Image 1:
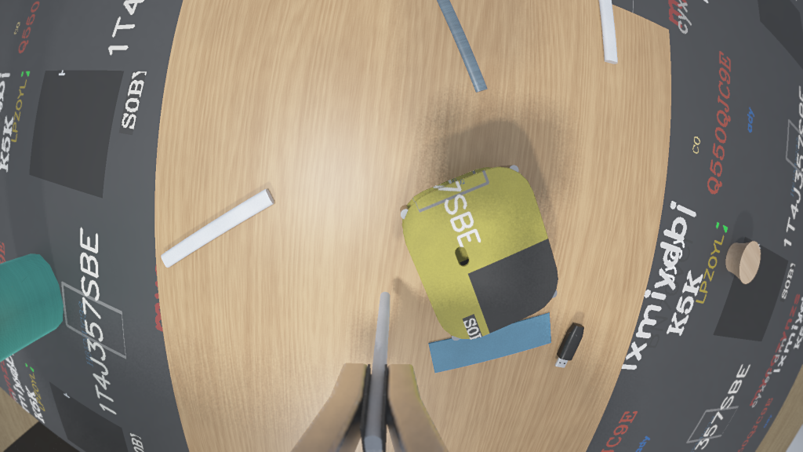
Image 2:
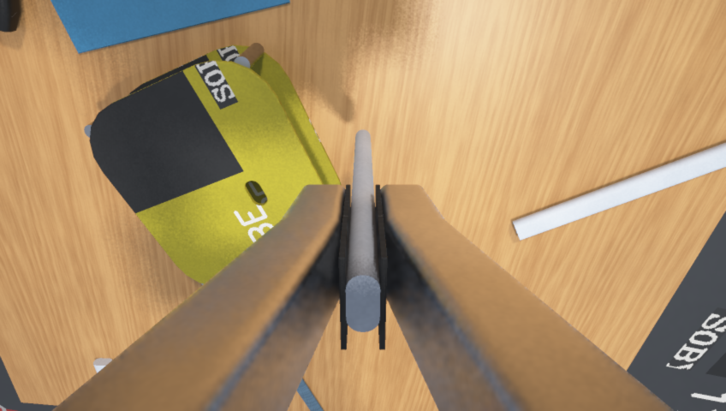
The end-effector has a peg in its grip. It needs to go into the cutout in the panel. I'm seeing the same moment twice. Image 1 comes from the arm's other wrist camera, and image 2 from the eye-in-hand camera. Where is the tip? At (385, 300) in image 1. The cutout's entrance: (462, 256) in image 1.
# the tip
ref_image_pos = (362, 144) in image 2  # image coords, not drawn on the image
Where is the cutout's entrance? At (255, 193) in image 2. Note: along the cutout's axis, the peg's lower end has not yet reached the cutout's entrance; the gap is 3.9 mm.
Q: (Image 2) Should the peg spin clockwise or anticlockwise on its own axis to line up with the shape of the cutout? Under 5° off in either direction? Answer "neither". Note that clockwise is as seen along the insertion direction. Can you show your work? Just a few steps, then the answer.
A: Across its tip, its midline runs from (355, 144) to (370, 144)
Matched to the cutout, that would run from (356, 147) to (369, 141)
So it's rolled about 23° clockwise
Final answer: anticlockwise

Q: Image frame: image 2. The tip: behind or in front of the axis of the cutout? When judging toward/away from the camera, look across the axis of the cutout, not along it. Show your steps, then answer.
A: Image 2: tip at (362, 144), cutout at (255, 193)
Image 1: tip at (385, 300), cutout at (462, 256)
Let g be the gap along the axis, d the offset away from image 2's camera, and s the offset to the right in image 2
s ≈ 29.6 mm
In image 2 it looks -28.0 mm out along the axis: 0.54 g + 0.83 d - 0.14 s = -28.0
In image 1 it looks -6.2 mm out along the axis: 0.3 g - 0.52 d - 0.8 s = -6.2
Solving: g = 4.0 mm, d = -31.3 mm
Final answer: in front

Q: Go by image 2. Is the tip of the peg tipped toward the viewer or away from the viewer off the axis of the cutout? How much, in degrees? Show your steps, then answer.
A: If it were straight, the peg would be seen about 23° from end-on
It's seen about 15° from end-on
Its rear end leans 23 - 15 = 8° toward the viewer, so its tip points away from the viewer
Final answer: away, 8°

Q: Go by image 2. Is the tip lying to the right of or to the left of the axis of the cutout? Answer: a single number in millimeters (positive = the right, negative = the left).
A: 29.6
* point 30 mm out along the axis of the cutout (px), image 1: (475, 274)
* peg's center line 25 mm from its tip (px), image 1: (382, 328)
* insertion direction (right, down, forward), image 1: [-0.02, -0.17, 0.98]
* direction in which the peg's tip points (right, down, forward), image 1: [0.00, -0.32, 0.95]
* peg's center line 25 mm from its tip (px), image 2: (362, 168)
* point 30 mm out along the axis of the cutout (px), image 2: (232, 243)
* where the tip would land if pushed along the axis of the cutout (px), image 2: (363, 139)
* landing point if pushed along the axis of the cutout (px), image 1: (385, 297)

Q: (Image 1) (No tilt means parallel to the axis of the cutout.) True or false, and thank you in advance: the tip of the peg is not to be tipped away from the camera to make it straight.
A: False

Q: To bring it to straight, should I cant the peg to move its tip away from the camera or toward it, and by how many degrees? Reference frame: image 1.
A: Tip away from the camera, 8°
